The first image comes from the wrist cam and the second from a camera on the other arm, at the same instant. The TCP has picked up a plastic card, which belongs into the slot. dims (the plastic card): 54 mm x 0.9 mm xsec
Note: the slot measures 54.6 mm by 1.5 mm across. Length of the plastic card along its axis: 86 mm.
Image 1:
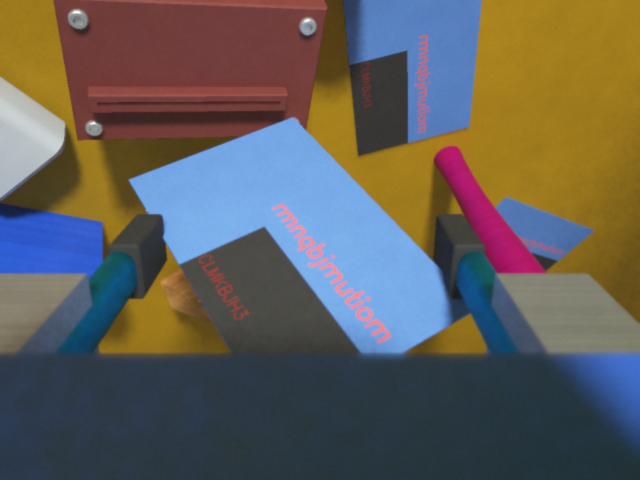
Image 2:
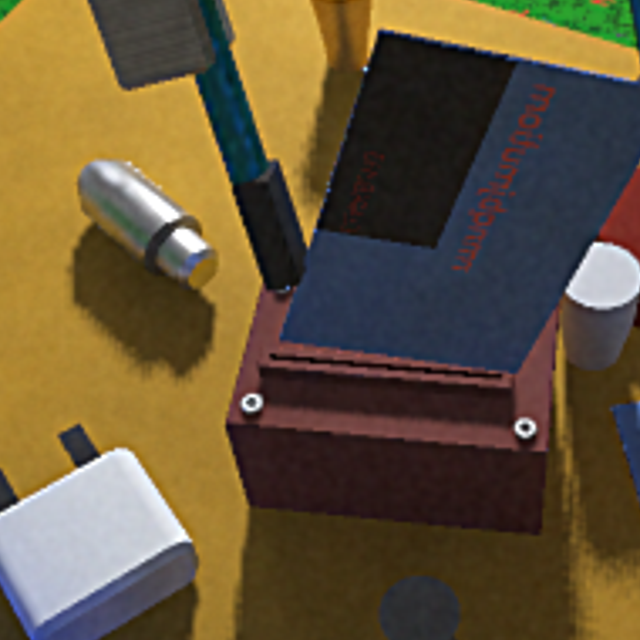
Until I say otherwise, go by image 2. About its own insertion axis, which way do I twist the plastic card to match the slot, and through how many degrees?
Clockwise, through 10 degrees.
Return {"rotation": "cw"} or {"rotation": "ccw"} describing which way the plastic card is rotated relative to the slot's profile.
{"rotation": "ccw"}
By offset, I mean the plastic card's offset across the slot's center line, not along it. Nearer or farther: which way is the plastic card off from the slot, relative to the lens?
Nearer
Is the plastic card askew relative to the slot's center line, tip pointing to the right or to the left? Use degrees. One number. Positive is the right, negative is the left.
-18
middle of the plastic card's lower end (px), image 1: [215, 147]
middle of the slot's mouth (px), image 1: [192, 103]
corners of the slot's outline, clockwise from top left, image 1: [100, 102], [278, 101], [277, 105], [100, 106]
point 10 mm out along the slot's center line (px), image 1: [196, 124]
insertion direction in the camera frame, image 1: [-0.24, -0.74, 0.63]
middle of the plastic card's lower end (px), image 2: [400, 356]
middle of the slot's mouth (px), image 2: [384, 366]
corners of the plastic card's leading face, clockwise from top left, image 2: [285, 339], [510, 370], [510, 373], [285, 342]
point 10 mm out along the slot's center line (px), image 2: [382, 341]
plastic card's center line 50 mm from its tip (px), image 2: [469, 204]
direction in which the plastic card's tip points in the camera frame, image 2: [-0.28, 0.59, 0.75]
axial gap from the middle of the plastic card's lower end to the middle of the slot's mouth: 13.4 mm
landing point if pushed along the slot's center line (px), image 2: [403, 391]
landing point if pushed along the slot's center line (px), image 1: [209, 120]
